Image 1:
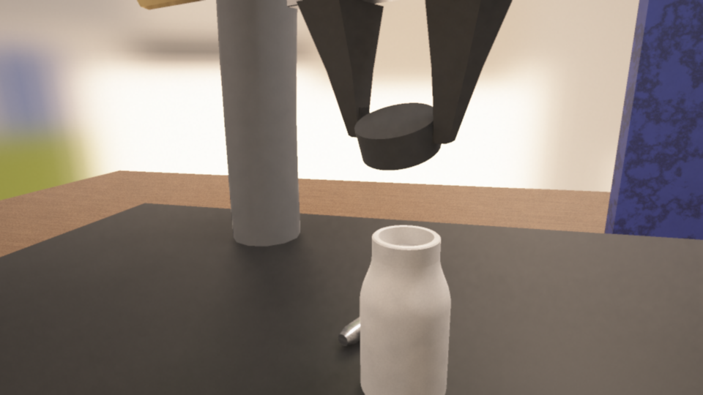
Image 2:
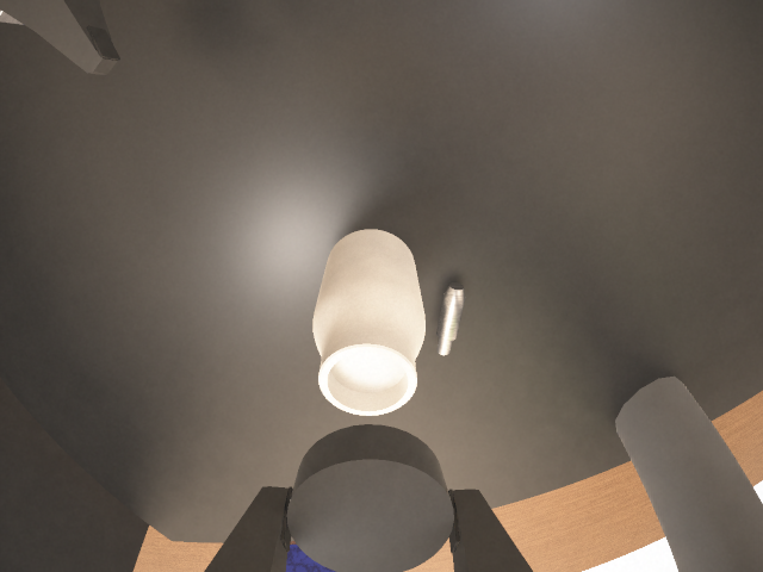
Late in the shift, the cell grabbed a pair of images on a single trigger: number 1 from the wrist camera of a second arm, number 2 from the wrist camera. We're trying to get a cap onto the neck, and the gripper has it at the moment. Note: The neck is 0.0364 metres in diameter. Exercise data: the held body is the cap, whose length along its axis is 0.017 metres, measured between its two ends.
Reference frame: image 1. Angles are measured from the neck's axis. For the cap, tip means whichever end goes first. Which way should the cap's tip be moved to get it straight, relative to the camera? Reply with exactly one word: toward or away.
toward

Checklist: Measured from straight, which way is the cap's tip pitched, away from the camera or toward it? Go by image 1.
The tip is pitched 18.7° away from the camera.

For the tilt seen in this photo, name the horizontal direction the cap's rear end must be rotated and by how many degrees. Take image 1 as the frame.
Right, 10.8°

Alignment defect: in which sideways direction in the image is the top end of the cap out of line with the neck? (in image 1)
Left

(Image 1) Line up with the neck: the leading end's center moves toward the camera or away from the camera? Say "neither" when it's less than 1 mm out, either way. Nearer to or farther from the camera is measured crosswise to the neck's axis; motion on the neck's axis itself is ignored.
Away

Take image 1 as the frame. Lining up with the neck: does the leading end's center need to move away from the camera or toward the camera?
Away

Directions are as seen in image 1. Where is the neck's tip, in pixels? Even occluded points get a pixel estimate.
(406, 235)

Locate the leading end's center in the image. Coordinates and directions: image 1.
(401, 150)

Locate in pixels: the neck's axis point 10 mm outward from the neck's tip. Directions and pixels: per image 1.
(406, 218)

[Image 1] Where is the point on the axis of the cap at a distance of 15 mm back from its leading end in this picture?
(395, 123)

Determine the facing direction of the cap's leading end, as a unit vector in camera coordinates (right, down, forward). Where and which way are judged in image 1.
[0.24, 0.82, 0.52]

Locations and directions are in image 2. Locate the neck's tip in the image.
(367, 384)

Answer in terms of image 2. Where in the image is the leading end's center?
(370, 485)

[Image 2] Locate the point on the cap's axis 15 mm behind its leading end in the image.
(370, 521)

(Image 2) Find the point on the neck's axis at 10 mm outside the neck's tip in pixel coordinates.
(367, 403)

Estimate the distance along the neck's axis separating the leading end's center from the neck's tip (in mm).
47 mm

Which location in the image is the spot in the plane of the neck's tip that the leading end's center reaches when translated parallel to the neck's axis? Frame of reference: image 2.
(371, 375)

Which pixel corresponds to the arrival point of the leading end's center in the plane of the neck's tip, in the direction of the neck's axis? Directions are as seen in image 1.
(399, 237)
